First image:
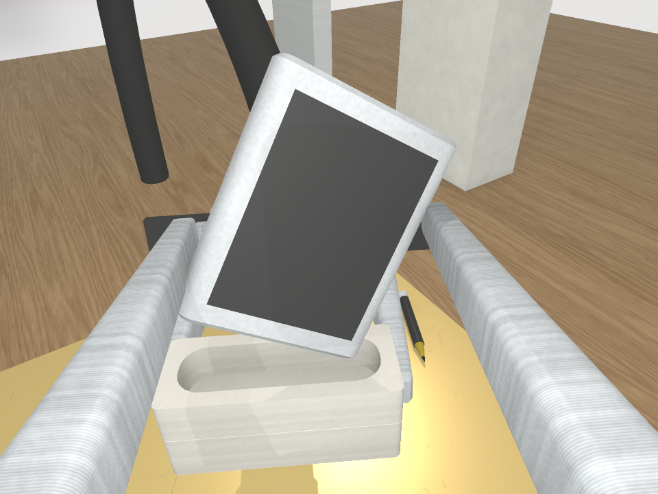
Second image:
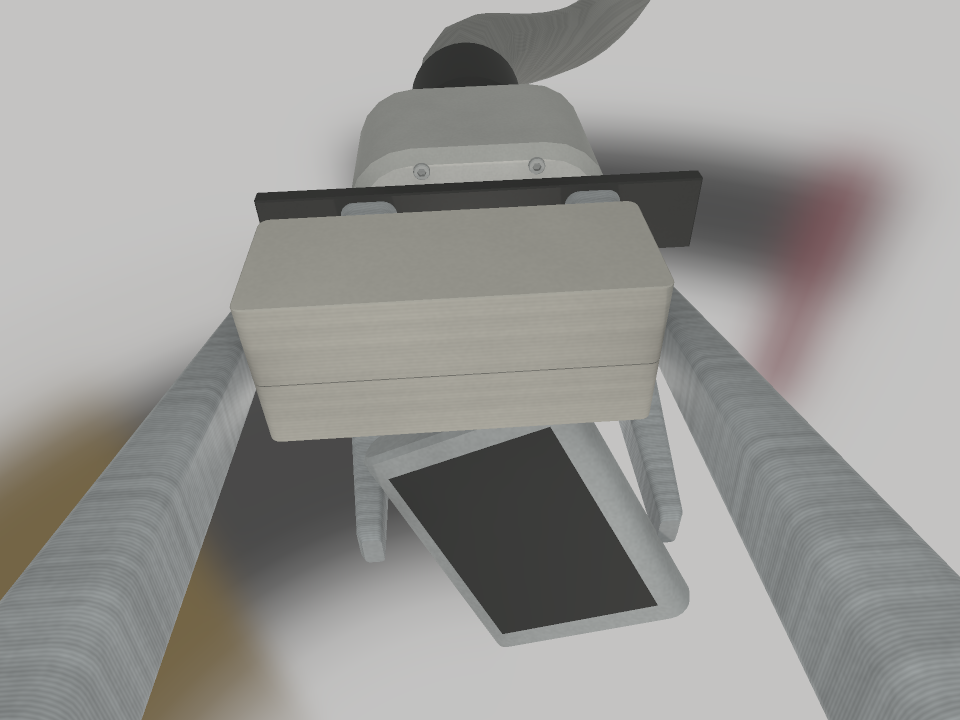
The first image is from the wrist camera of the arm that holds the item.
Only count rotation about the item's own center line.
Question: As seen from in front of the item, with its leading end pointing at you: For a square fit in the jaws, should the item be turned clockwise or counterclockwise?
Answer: counterclockwise
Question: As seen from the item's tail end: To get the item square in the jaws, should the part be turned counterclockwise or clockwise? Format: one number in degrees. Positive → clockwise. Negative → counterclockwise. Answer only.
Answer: +18.7
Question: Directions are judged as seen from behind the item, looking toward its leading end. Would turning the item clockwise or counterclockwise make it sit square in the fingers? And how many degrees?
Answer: clockwise, 18.7°
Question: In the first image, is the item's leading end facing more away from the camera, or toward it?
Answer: away
